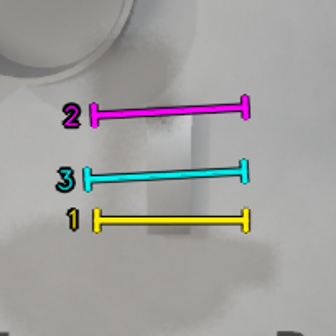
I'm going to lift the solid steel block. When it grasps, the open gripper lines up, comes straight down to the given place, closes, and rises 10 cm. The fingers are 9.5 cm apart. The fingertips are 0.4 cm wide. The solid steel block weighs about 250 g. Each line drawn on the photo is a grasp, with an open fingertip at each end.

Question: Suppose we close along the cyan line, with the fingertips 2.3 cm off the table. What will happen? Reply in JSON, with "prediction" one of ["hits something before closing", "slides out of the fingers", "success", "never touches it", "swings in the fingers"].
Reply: {"prediction": "never touches it"}
